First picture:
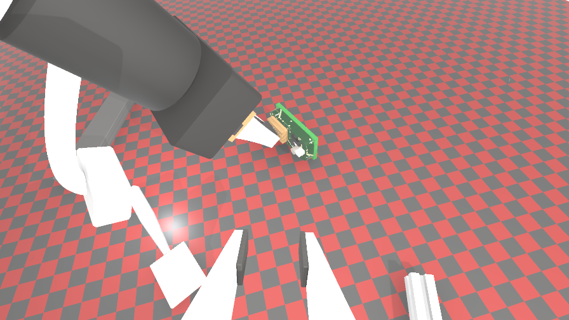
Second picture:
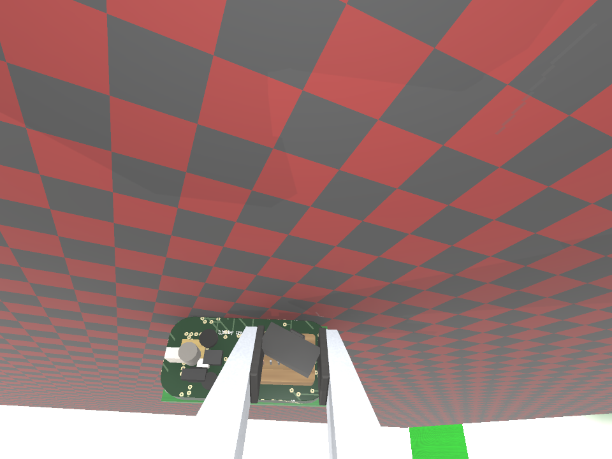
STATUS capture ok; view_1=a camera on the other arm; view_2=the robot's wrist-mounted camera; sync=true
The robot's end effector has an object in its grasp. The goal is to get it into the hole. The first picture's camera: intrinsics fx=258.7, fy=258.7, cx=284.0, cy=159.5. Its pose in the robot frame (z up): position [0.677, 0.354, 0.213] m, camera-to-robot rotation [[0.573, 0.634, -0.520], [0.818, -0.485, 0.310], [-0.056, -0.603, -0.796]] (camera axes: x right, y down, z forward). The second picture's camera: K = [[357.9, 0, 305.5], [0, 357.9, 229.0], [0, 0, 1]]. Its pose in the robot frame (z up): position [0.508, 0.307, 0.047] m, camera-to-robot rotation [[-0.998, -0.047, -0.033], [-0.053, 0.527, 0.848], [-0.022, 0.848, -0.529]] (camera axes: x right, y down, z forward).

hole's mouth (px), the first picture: (274, 131)
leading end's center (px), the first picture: (271, 129)
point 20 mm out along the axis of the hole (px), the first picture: (258, 140)
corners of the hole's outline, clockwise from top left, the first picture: (269, 123), (279, 133), (280, 139), (270, 129)
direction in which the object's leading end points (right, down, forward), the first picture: [0.79, -0.49, 0.37]
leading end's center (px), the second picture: (291, 355)
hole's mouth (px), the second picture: (278, 356)
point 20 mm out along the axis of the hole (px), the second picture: (277, 342)
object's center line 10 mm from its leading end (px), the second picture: (290, 350)
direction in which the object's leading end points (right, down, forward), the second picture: [0.00, 0.49, 0.87]
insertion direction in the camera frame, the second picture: [-0.04, 0.53, 0.85]
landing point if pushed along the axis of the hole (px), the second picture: (291, 355)
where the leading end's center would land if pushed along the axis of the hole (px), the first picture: (272, 128)

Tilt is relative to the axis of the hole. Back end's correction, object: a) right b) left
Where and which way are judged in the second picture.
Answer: a

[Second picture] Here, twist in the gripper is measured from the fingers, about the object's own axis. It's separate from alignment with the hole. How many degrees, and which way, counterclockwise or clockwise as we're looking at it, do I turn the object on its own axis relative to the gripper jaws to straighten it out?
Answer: 26 degrees counterclockwise

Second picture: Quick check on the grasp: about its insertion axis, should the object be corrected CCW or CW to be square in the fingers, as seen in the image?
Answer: CCW

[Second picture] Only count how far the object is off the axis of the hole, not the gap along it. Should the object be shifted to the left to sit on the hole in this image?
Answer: Yes

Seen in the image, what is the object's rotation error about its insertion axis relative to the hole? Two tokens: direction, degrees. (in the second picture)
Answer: clockwise 26

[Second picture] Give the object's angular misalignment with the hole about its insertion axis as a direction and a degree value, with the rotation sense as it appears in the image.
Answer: clockwise 26 deg

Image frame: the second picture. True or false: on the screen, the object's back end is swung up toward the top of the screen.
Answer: False

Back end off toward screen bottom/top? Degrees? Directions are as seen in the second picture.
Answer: Toward screen bottom, 2°
